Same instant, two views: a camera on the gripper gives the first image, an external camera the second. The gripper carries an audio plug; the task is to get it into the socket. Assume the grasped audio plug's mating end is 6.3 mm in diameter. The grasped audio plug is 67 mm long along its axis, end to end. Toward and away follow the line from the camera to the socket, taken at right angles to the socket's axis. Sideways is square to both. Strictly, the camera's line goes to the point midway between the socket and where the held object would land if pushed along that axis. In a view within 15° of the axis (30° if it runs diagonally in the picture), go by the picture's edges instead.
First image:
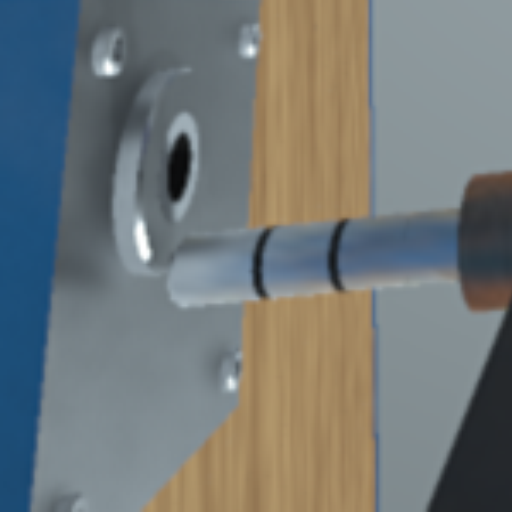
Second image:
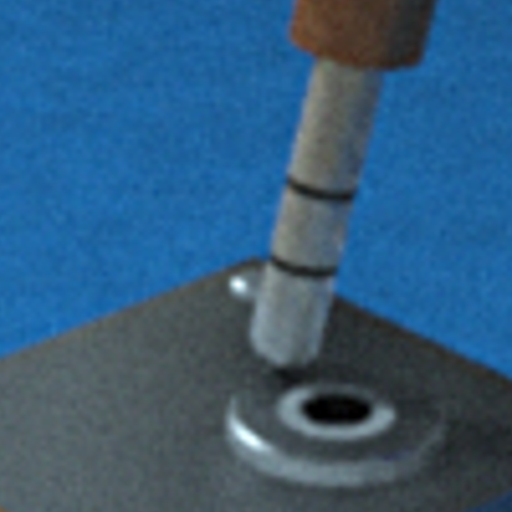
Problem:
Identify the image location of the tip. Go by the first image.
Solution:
(179, 270)

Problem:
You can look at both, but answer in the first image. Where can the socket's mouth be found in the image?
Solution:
(179, 167)

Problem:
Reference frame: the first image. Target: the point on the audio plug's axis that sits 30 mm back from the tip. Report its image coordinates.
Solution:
(476, 241)

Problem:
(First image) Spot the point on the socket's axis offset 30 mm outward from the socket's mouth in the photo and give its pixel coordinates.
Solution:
(475, 146)

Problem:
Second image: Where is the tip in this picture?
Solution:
(281, 353)

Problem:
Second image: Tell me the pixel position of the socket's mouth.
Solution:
(336, 410)

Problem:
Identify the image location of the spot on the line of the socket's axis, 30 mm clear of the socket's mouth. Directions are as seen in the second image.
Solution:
(360, 106)

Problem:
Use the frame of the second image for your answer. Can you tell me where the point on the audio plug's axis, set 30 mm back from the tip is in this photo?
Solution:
(355, 46)

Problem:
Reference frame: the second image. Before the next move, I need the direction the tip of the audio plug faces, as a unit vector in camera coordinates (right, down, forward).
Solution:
[-0.12, 0.85, 0.51]

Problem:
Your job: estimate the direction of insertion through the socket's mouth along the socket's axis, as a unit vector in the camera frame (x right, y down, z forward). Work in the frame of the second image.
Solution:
[0.06, 0.82, 0.57]

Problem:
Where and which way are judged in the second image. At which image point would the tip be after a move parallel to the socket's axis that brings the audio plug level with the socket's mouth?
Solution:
(280, 367)

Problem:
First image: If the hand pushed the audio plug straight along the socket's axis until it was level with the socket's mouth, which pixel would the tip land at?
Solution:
(164, 272)

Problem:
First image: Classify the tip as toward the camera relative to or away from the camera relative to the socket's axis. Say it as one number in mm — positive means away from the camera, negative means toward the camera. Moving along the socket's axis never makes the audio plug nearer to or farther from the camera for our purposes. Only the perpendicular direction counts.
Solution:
-0.7

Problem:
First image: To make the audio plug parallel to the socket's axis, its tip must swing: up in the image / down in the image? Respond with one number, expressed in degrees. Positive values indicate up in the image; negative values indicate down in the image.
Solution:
1.2

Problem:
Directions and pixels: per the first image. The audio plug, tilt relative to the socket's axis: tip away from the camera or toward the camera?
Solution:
Away
